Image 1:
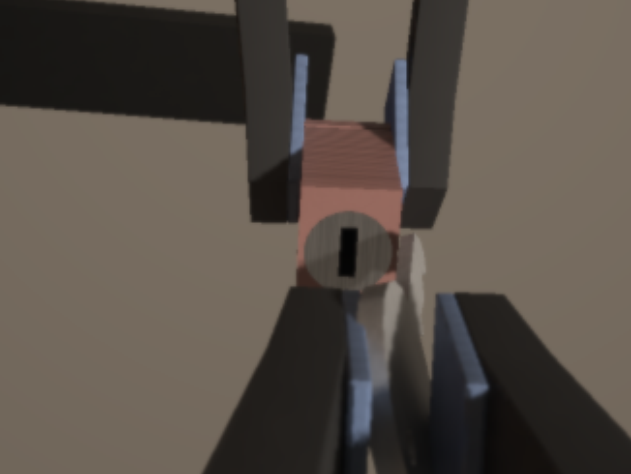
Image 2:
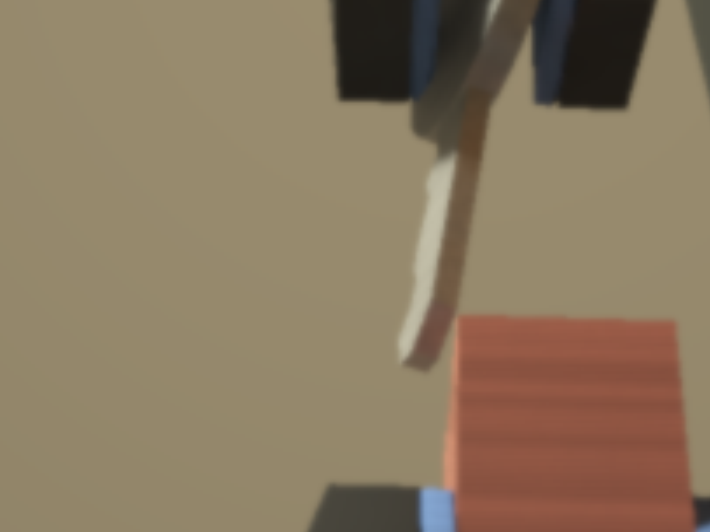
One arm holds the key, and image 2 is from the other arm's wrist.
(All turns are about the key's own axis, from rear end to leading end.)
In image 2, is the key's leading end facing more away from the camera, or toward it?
Toward
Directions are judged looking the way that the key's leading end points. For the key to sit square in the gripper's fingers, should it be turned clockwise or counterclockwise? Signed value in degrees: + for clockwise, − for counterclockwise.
19
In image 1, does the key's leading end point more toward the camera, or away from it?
Away
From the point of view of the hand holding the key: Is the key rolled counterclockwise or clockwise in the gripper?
Counterclockwise
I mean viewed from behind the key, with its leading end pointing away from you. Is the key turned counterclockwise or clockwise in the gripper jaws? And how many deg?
Counterclockwise, 19°
